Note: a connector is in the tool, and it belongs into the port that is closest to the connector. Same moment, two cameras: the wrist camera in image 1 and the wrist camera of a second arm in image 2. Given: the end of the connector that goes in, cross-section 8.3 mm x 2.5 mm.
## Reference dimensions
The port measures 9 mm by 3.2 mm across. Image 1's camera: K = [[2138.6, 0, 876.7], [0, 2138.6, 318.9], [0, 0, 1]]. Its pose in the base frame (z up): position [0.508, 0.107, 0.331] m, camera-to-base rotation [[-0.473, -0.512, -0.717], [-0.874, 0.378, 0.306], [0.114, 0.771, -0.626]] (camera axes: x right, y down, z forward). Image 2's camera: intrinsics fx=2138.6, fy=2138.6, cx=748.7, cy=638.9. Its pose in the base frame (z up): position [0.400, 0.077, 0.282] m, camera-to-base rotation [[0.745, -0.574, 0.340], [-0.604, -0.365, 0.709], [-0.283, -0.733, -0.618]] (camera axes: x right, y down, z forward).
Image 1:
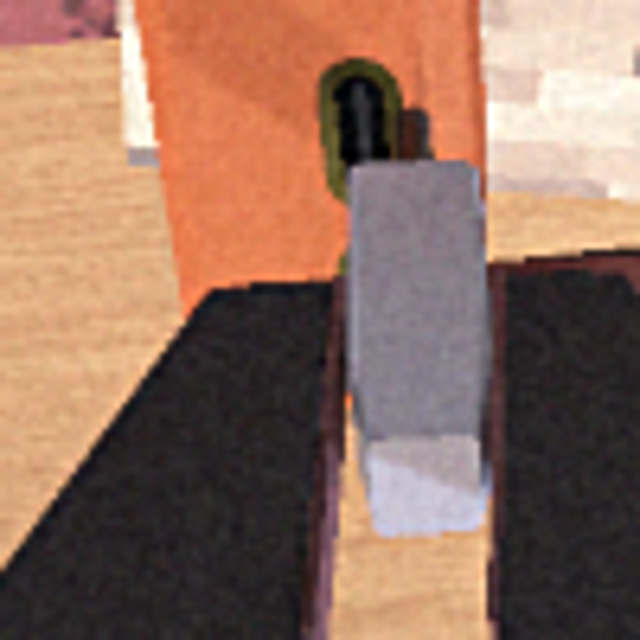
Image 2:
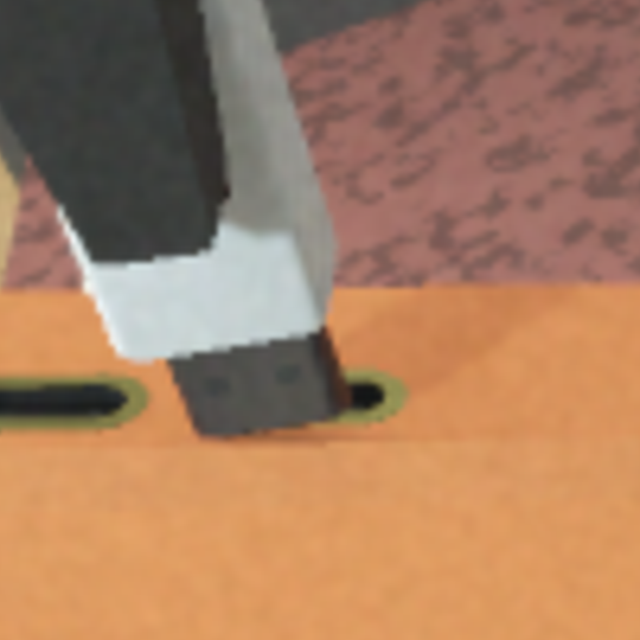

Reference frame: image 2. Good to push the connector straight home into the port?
Not yet. Swing the connector's back end 11 degrees right, pivoting on its tip. Move the connector 1.4 mm right and 3.1 mm to the far side. Then slide it straight in.

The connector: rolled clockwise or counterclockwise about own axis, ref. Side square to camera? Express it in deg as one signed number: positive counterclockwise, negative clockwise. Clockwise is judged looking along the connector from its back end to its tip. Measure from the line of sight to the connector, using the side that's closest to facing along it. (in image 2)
-16
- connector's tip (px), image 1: [414, 153]
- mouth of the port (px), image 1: [363, 136]
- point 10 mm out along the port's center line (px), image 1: [355, 207]
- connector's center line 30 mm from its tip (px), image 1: [426, 481]
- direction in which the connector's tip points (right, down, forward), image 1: [-0.18, -0.67, 0.72]
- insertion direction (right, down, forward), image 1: [-0.15, -0.52, 0.84]
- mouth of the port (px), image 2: [299, 398]
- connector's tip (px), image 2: [274, 418]
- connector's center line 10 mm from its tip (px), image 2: [213, 252]
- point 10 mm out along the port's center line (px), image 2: [282, 228]
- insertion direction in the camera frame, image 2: [-0.04, 0.77, 0.63]
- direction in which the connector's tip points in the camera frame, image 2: [0.14, 0.73, 0.67]
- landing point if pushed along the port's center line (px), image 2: [276, 433]
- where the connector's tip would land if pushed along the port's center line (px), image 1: [414, 147]
